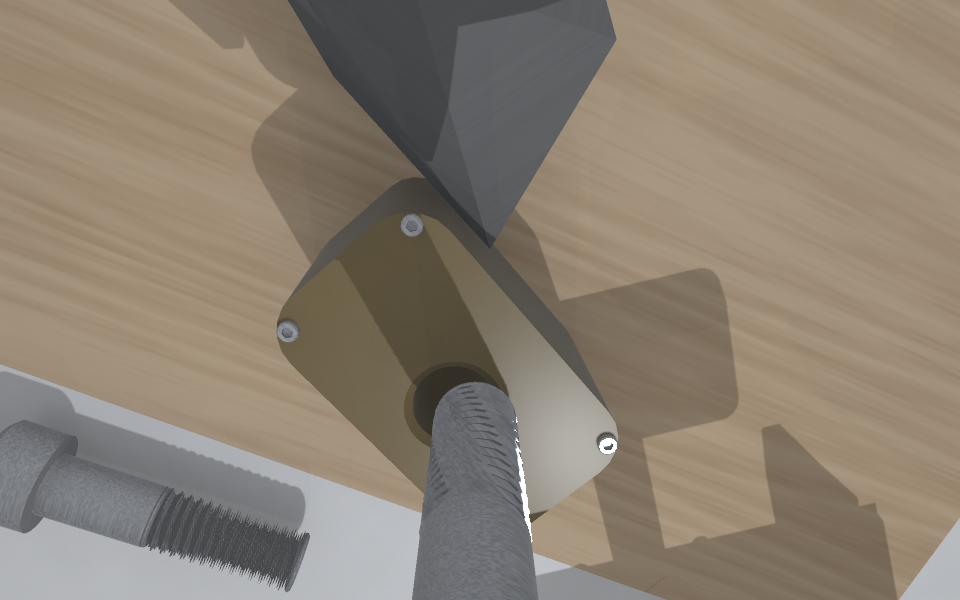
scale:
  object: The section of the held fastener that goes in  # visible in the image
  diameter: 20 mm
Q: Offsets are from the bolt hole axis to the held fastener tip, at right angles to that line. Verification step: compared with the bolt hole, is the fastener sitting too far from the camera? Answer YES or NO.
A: YES
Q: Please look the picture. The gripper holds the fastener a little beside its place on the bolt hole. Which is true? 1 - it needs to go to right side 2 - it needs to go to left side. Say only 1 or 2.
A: 2
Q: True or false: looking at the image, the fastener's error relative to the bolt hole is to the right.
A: True
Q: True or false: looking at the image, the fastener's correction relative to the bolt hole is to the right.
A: False
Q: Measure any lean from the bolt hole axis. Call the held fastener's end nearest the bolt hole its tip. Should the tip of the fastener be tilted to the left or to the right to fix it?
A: The tip should be tilted to the left.
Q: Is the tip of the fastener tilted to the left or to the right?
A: The tip is tilted to the right.
